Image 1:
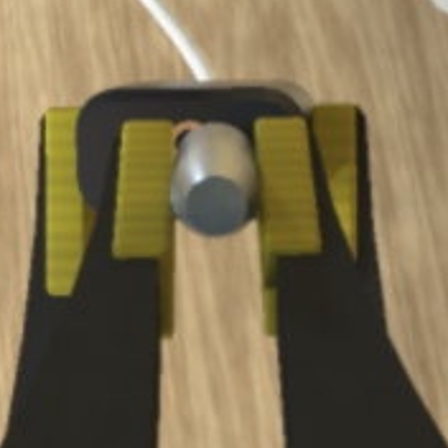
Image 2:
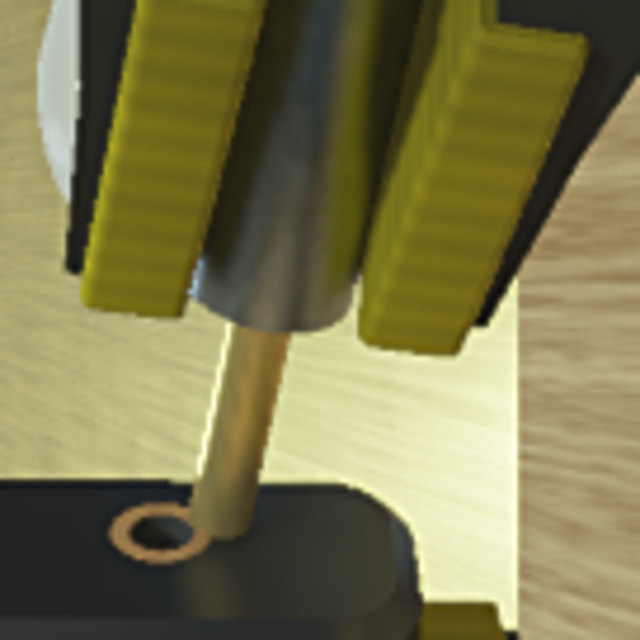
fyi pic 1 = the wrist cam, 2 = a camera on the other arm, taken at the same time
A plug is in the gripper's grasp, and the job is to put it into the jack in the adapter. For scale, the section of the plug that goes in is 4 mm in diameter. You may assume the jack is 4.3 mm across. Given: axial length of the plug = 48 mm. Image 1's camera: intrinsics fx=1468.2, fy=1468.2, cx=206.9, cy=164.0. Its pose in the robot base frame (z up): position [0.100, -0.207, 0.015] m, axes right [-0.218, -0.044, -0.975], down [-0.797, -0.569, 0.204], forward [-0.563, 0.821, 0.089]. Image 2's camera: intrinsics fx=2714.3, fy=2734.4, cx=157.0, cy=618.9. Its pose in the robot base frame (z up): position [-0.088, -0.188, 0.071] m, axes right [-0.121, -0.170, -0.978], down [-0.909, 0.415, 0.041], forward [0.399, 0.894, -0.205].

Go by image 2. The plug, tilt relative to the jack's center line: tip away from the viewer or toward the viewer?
Away

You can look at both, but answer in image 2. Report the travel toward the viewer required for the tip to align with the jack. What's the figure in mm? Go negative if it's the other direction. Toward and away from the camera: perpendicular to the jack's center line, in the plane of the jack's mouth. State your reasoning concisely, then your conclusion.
Tip at [217, 525], jack at [161, 532]
Gap along the axis ≈ 0.4 mm
Pushed straight in, it lands at [217, 530]
Its miss has a component of 2.6 px away from the viewer
Scale that way ≈ 8.88 px/mm
Offset = 2.6 / 8.88 = 0.3 mm
Answer: 0.3

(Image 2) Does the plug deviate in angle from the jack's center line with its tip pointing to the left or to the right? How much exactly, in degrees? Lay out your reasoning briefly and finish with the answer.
Tip at [217, 525]
30 mm back along its center line: [306, 107]
If it were straight, that would be at [224, 89]
The difference has a component of 81.3 px to the right
At about 17.49 px/mm, that's 81.3 / 17.49 = 4.6 mm
Its back end leans asin(4.6 / 30) = 9° that way, so its tip points to the left
Answer: Left, 9 degrees
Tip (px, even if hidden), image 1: [214, 142]
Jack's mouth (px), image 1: [189, 144]
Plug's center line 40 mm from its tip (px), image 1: [215, 192]
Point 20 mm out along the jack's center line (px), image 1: [163, 159]
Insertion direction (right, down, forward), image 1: [0.16, -0.11, 0.98]
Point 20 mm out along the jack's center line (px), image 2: [161, 253]
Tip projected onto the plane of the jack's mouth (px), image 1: [215, 142]

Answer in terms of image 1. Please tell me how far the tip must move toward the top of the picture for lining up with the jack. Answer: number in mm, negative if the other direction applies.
-0.3
